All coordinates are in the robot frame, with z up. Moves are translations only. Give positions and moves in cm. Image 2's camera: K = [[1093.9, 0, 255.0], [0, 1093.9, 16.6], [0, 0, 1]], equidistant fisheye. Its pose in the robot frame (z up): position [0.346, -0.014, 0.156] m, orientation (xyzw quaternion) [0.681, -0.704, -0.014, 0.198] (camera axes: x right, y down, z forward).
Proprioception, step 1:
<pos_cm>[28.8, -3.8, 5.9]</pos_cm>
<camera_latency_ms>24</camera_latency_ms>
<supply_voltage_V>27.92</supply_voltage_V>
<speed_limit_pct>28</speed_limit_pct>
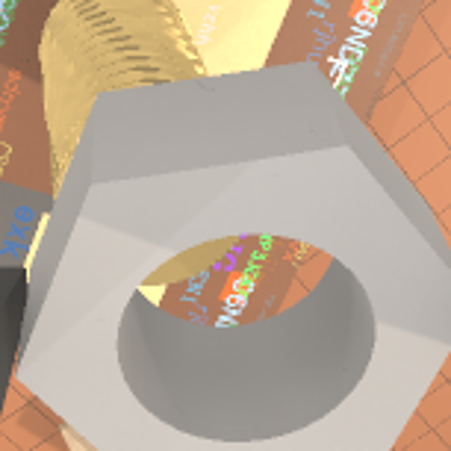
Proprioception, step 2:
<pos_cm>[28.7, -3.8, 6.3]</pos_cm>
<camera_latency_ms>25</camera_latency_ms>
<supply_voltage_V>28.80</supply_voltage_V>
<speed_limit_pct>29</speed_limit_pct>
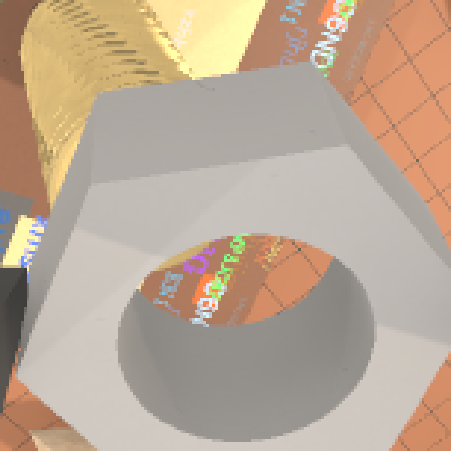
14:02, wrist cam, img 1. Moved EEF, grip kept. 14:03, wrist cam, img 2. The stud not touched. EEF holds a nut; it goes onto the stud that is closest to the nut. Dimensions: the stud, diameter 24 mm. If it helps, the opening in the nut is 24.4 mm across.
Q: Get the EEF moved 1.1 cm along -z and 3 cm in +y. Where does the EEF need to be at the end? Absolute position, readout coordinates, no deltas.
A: [28.7, -0.8, 5.2]
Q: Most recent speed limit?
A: 29%
